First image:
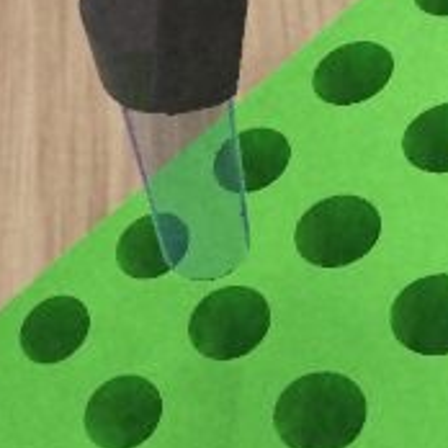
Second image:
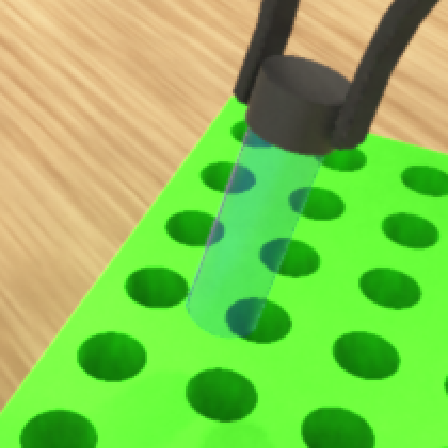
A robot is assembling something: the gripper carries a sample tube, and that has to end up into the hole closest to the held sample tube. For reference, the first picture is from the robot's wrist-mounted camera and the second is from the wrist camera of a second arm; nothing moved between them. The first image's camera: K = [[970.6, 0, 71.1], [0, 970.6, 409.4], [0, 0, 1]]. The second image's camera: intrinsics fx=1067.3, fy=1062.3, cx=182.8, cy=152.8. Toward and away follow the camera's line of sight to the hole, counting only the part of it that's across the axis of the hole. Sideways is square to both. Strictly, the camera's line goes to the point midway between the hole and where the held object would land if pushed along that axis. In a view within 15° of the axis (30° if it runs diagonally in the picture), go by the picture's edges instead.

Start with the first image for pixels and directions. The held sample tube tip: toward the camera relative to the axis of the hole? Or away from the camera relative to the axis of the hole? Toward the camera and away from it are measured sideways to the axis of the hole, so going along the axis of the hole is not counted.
Away
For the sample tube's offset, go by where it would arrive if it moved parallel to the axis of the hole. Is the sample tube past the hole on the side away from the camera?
Yes
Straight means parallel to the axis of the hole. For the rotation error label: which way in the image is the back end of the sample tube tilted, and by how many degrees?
Right, 9°
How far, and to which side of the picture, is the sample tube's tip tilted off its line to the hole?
9° to the left
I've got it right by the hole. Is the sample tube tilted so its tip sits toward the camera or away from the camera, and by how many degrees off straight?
Tip away from the camera, 7°
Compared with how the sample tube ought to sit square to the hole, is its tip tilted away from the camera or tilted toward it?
Away from the camera
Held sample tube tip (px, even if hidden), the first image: (206, 244)
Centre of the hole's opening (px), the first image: (228, 322)
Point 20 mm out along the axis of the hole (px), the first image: (200, 274)
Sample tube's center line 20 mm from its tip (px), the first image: (194, 186)
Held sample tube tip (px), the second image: (220, 315)
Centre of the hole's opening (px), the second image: (221, 394)
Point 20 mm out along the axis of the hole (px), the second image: (230, 335)
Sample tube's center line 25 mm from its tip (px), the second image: (250, 234)
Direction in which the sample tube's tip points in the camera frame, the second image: [-0.27, 0.83, 0.49]
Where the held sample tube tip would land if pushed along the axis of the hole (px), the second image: (211, 375)
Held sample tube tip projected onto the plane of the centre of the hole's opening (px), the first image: (234, 294)
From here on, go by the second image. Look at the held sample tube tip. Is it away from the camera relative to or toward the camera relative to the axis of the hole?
Away
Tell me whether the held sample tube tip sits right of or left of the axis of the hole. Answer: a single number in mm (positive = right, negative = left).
-3.2
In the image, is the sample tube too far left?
Yes
